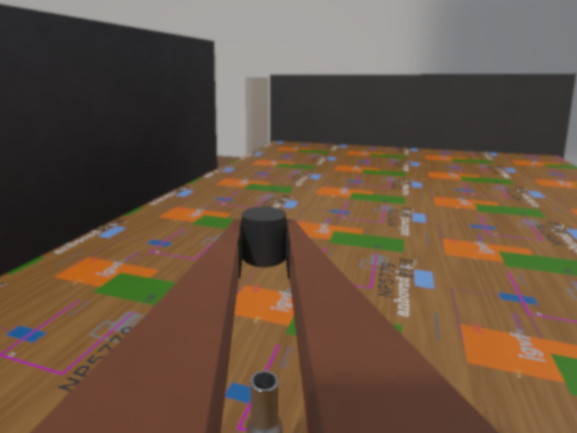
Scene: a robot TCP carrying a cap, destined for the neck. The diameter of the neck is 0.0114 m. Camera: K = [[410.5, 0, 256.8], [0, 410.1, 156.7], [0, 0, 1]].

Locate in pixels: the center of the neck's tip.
x=264, y=380
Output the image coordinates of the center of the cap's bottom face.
x=264, y=258
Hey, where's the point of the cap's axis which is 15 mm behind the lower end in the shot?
x=263, y=219
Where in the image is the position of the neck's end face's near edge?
x=264, y=391
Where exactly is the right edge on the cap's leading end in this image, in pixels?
x=285, y=258
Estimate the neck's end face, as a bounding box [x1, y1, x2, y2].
[250, 370, 278, 391]
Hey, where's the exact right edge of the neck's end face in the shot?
x=278, y=380
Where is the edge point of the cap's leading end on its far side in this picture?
x=264, y=249
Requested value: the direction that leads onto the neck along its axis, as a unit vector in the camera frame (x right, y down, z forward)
[0.00, 0.98, 0.20]
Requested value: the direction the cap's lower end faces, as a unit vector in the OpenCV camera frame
[0.00, 0.98, 0.20]
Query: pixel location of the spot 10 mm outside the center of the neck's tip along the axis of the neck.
x=264, y=358
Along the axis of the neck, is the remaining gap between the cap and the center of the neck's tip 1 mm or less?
No
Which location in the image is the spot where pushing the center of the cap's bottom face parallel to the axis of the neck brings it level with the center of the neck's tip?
x=264, y=379
